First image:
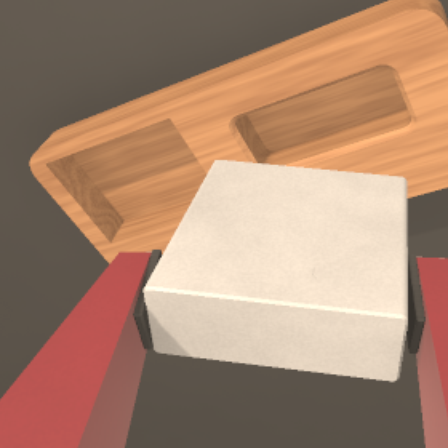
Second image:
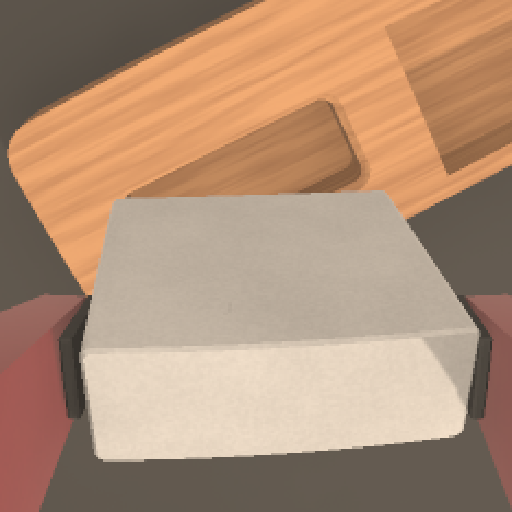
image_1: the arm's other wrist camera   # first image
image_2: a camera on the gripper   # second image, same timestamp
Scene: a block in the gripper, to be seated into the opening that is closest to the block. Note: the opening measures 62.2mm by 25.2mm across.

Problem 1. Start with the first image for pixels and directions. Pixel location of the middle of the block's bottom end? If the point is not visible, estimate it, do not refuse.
(308, 196)
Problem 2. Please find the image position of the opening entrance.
(320, 125)
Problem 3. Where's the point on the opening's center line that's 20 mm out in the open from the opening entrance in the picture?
(314, 155)
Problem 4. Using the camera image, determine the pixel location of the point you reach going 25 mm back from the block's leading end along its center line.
(295, 248)
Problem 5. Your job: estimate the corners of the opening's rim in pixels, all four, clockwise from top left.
(230, 122), (389, 67), (414, 127), (262, 174)
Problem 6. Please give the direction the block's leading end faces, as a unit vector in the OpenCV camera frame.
[0.11, -0.51, 0.85]
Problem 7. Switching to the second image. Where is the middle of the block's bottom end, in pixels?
(251, 240)
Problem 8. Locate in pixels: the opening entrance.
(243, 189)
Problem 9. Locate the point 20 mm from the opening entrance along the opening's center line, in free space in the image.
(248, 214)
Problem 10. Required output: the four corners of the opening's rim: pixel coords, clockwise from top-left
(118, 200), (329, 96), (367, 178), (162, 277)
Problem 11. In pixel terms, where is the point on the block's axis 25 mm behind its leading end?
(263, 298)
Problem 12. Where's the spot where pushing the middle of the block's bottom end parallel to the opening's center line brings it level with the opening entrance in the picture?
(240, 184)
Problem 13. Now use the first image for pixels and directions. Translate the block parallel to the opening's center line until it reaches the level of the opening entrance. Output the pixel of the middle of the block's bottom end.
(322, 128)
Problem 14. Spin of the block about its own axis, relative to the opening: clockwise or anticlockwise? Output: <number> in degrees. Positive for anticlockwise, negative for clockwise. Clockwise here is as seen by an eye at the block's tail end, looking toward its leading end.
-26
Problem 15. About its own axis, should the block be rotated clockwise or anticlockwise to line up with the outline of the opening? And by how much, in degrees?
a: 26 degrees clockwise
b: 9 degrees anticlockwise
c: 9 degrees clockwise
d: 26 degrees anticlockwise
d
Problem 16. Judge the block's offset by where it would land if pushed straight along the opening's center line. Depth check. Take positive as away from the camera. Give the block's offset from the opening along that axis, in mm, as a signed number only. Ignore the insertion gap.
+1.3
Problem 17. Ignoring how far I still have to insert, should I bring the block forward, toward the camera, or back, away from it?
I should bring it forward.
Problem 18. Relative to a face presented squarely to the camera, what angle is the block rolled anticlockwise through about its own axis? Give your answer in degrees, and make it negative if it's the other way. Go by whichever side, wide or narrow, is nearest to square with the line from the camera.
10
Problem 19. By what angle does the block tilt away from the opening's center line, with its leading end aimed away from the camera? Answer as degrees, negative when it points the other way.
4
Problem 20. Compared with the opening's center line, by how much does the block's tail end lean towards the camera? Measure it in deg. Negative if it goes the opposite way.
4
